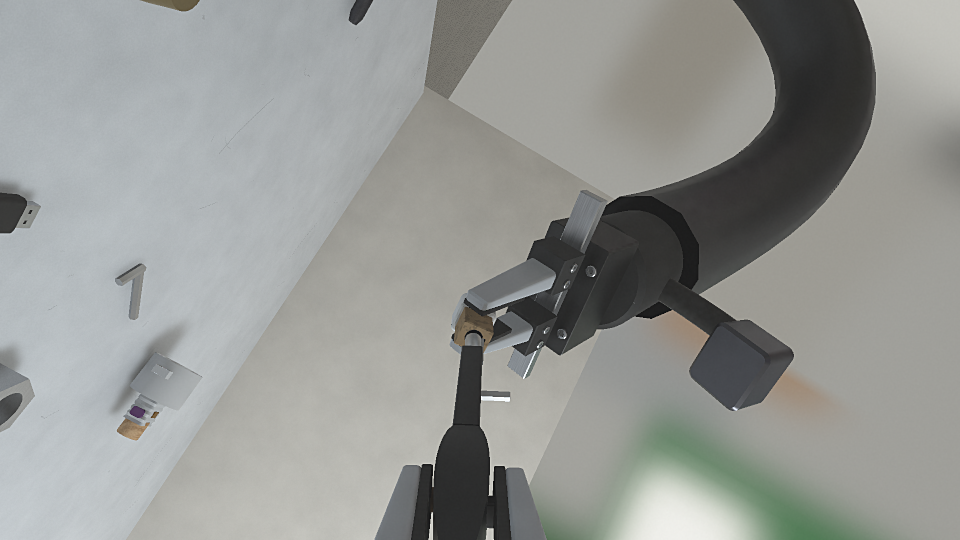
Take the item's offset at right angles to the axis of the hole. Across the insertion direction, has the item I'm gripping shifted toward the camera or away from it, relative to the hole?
It has shifted toward the camera.
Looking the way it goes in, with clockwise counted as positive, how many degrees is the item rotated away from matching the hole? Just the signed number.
-23
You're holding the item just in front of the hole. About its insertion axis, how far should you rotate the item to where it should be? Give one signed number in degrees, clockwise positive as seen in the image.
+23°
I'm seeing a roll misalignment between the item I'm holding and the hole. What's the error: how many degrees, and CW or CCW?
23° CCW
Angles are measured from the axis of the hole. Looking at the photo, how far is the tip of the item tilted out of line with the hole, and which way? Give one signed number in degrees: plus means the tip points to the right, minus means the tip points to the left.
2°
